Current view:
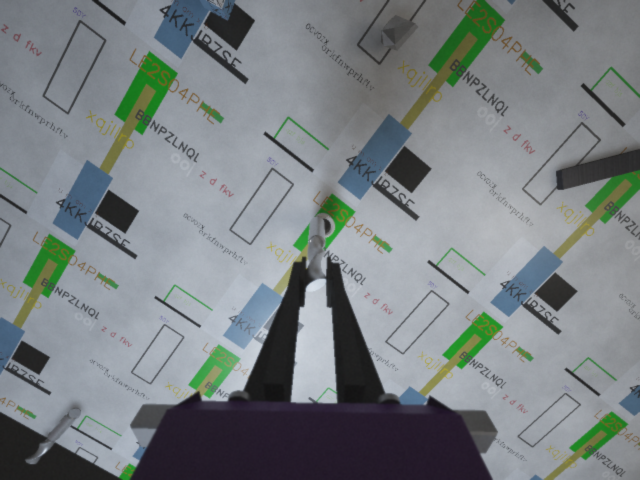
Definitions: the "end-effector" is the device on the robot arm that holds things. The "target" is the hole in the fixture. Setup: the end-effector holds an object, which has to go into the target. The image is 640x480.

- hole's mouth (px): [323, 226]
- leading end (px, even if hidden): [317, 223]
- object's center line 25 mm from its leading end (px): [316, 235]
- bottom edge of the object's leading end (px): [317, 228]
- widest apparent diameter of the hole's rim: 16 px
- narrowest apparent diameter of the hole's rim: 16 px
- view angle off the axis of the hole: 7 deg
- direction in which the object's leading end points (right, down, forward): [0.01, -0.44, 0.90]
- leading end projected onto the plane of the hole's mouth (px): [317, 222]
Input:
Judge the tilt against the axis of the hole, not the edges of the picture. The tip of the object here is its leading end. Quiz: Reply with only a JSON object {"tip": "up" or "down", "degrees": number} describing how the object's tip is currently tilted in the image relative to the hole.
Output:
{"tip": "up", "degrees": 15}
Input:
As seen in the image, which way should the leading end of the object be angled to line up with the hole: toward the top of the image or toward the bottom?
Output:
bottom
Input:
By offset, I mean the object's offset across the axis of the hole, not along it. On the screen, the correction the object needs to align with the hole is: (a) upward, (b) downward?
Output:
(b) downward
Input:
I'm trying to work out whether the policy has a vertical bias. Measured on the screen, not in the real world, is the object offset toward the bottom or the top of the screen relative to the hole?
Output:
Top
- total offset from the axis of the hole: 6 mm
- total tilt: 15 deg
